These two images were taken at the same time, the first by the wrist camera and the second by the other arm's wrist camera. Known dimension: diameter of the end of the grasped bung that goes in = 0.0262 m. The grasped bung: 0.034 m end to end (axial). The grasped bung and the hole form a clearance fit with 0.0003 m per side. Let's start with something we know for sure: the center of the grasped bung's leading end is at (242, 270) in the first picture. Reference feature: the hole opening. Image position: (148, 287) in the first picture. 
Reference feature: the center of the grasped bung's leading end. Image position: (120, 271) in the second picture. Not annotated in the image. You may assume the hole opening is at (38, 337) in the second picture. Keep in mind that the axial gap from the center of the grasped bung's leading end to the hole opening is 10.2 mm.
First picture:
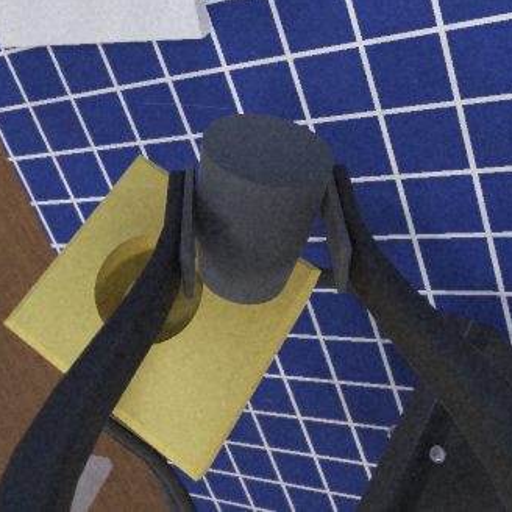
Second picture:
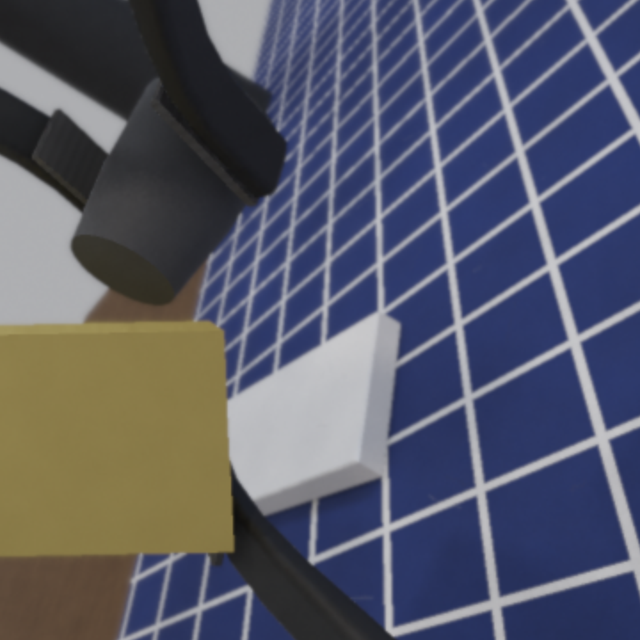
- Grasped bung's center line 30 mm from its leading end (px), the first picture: (264, 163)
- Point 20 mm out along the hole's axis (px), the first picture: (136, 266)
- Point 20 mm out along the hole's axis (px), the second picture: (36, 239)
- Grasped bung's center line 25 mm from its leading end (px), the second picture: (185, 164)
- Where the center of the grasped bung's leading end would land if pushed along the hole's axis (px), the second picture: (122, 328)
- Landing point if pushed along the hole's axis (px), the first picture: (242, 280)

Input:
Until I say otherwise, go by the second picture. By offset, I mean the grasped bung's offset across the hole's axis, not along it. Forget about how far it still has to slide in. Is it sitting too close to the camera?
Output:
Yes

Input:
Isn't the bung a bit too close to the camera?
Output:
Yes

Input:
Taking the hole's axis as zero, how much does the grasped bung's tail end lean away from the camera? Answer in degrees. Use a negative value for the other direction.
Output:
+14.4

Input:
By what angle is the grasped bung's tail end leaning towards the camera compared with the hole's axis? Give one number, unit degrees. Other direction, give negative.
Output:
-14.4

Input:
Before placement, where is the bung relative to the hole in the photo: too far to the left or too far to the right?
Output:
It's too far to the right.

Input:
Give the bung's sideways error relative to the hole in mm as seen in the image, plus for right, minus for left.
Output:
+15.7 mm

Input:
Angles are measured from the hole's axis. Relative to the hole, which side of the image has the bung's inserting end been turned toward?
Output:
Left
